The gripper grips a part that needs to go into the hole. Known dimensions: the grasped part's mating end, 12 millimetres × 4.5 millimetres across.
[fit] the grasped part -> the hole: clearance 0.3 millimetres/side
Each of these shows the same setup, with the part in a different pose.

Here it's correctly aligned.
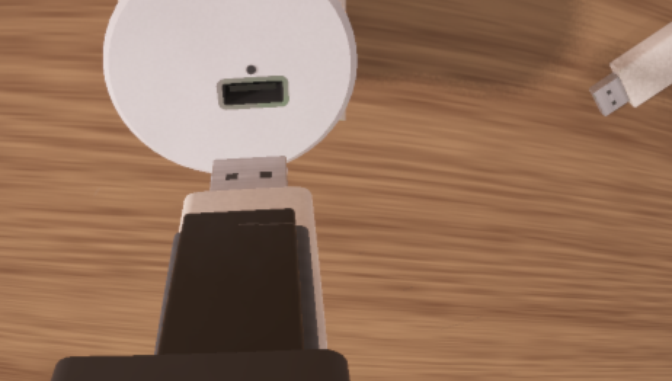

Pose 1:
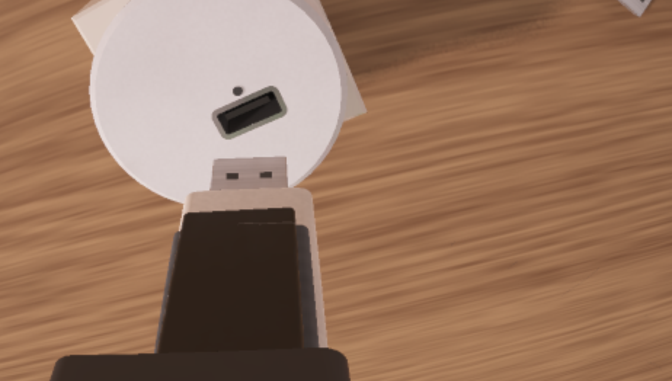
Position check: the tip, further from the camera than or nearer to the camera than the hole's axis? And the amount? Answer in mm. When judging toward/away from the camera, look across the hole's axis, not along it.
0.0 mm
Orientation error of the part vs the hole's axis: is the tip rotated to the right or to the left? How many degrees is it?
1° right
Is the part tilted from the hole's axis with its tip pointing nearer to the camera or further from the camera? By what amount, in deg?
5° nearer
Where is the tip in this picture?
(250, 168)

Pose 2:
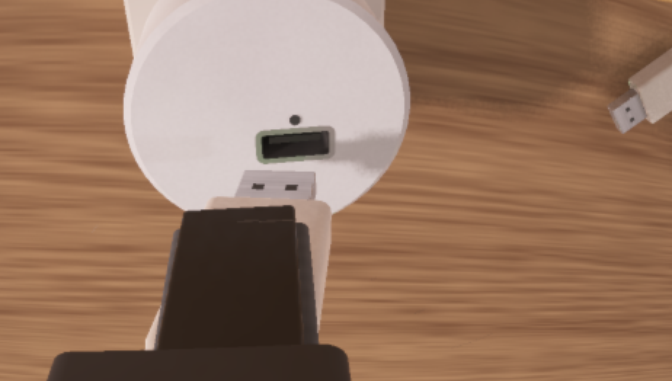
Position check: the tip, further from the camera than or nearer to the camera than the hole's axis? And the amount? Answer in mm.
0.7 mm nearer
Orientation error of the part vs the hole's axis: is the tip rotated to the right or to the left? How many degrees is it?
12° right
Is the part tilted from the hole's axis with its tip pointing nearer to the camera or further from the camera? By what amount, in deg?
7° further
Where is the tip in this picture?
(280, 181)
